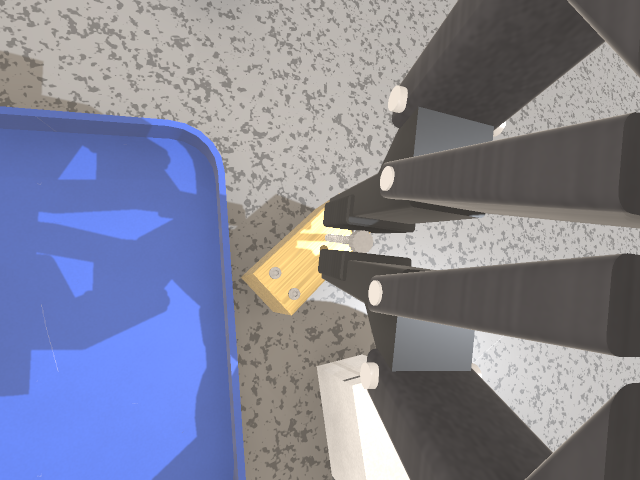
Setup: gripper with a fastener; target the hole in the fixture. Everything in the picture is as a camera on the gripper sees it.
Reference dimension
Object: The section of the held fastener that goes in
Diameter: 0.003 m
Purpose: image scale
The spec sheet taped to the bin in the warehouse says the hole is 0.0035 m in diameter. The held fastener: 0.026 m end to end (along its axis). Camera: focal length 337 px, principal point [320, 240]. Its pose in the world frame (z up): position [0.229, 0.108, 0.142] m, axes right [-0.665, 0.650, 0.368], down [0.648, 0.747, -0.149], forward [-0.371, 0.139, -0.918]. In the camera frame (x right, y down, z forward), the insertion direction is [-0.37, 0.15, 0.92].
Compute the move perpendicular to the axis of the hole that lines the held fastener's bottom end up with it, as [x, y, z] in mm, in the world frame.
[4.3, 2.2, 0.0]

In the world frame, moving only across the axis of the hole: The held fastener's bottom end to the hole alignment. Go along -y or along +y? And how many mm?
2.2 mm +y

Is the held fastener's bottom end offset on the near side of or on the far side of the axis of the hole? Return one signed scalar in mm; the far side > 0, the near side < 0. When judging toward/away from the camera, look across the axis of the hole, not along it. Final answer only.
3.1

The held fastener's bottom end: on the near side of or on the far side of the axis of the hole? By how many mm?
3.1 mm to the far side

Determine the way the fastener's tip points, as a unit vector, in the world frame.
[-0.13, -0.16, -0.98]

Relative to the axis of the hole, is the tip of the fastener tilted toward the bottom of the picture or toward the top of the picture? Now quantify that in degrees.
11° up

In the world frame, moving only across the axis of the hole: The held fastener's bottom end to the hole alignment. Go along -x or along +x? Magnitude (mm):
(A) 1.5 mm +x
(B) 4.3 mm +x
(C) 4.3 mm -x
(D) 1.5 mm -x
B

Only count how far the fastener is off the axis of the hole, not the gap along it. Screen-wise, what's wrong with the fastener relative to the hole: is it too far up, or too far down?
It's too far up on the screen.

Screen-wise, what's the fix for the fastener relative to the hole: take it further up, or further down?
Take it further down on the screen.

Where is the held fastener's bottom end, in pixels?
[328, 237]

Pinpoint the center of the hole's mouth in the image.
[324, 249]

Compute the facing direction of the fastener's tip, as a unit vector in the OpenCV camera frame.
[-0.38, -0.06, 0.92]

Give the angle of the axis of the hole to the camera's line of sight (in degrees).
23

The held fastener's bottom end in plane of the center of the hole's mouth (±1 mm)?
Yes

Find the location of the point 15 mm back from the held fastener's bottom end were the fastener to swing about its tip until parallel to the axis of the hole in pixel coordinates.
[345, 230]

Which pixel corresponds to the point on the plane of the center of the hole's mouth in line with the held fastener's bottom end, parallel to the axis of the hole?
[327, 237]

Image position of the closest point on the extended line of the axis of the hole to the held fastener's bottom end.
[324, 249]
